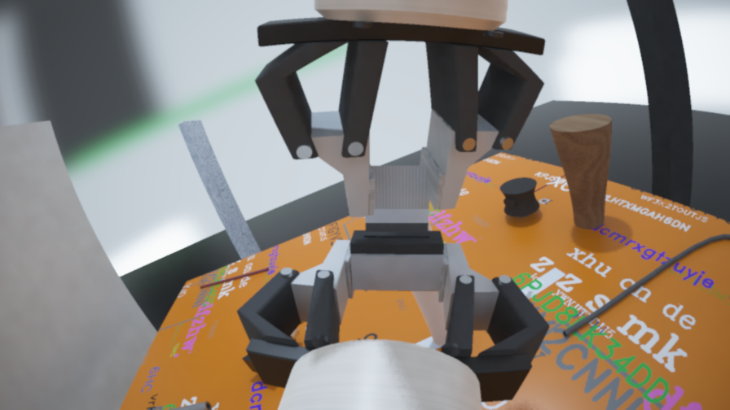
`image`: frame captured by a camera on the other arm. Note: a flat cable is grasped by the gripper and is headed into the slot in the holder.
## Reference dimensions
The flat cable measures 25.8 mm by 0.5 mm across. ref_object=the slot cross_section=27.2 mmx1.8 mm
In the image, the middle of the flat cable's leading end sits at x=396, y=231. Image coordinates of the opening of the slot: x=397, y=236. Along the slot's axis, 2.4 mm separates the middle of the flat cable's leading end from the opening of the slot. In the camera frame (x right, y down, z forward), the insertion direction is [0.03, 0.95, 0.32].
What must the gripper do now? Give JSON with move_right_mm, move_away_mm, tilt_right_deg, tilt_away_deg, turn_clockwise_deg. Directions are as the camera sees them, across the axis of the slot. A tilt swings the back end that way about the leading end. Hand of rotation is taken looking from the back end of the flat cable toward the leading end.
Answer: {"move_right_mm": 0.1, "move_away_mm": 0.1, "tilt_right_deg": 0, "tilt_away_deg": 0, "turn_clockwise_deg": 0}
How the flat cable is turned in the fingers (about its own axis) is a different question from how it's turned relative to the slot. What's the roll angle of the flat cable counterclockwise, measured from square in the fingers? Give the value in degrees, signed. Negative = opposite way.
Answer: -14
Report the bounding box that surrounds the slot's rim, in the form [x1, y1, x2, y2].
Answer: [364, 235, 429, 237]
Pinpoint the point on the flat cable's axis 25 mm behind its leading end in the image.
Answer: x=396, y=172
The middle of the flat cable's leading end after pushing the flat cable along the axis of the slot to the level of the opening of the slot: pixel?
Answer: x=396, y=236
